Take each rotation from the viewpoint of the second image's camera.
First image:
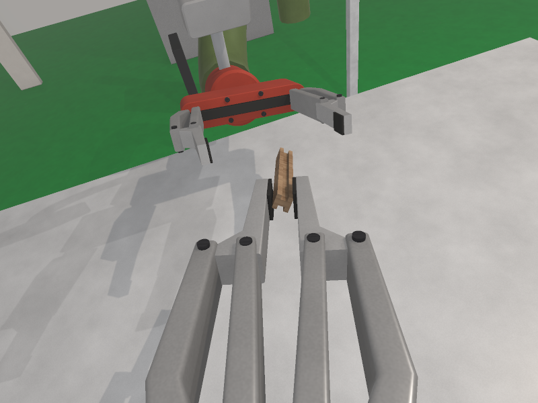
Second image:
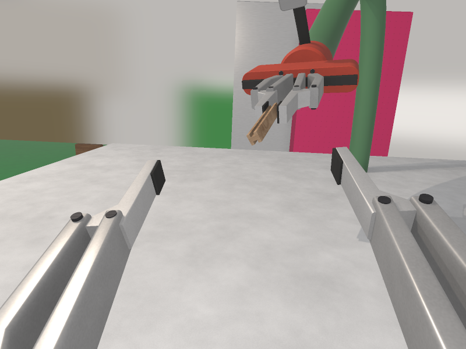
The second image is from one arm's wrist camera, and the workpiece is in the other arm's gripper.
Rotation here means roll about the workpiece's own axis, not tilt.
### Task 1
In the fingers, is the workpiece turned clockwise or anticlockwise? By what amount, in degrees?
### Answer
anticlockwise, 24°
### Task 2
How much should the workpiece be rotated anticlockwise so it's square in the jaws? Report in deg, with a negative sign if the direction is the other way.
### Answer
-24
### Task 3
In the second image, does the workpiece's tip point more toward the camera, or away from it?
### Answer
toward
